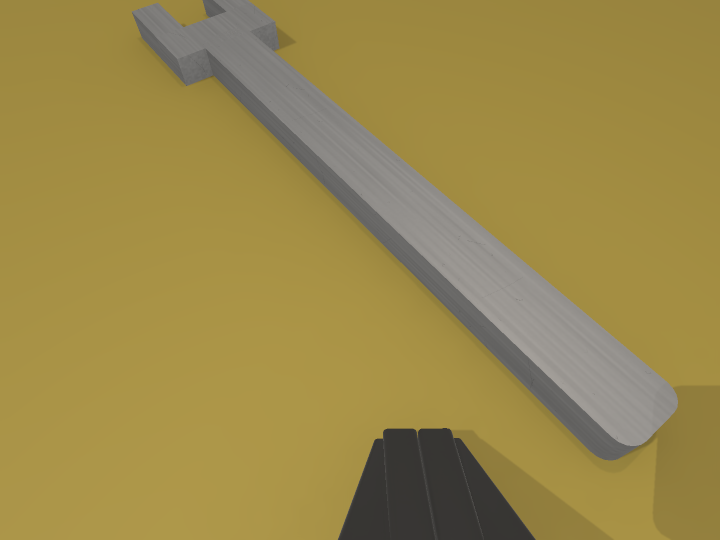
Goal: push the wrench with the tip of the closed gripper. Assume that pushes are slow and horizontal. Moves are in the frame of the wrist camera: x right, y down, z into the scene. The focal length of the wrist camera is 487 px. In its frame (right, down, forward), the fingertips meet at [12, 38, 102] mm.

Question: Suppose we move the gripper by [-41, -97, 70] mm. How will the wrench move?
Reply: It slides along with almost no turn.

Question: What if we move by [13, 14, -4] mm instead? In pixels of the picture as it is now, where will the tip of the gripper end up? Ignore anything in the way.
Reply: [486, 530]

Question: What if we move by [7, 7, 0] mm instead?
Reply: [452, 487]

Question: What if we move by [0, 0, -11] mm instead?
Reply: [423, 476]
